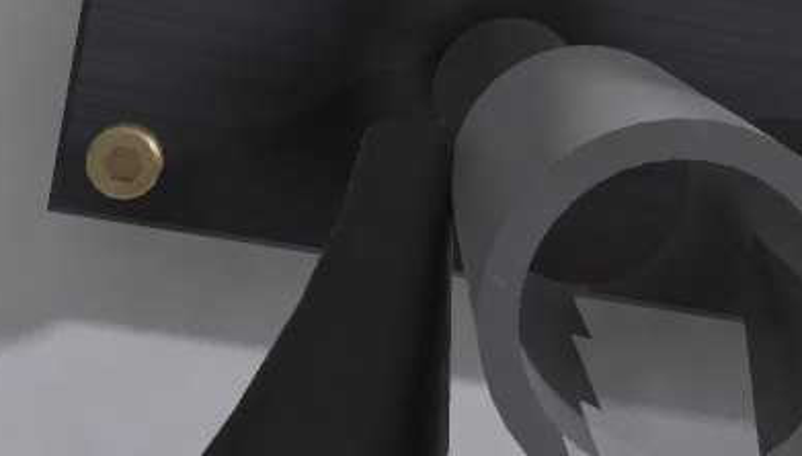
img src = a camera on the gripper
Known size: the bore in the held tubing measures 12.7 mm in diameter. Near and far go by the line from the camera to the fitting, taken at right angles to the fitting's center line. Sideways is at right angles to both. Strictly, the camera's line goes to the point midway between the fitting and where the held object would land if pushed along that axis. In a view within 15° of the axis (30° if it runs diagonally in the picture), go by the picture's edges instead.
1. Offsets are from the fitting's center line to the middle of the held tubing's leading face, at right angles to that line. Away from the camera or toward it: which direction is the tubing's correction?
Away from the camera.
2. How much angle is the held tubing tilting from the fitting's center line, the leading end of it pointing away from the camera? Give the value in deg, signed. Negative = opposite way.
5
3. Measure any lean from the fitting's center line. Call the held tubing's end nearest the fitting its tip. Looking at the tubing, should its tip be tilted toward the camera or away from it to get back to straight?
toward
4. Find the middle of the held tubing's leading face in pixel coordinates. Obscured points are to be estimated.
(583, 178)
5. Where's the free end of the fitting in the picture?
(548, 161)
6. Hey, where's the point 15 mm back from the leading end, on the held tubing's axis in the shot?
(623, 236)
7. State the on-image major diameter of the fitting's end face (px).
145
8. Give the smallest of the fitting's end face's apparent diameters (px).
139
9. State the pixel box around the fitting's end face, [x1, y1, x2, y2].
[476, 90, 619, 231]
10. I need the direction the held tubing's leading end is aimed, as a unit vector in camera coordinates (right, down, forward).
[-0.04, -0.04, 1.00]
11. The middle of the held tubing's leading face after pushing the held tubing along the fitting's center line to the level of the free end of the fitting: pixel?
(557, 137)
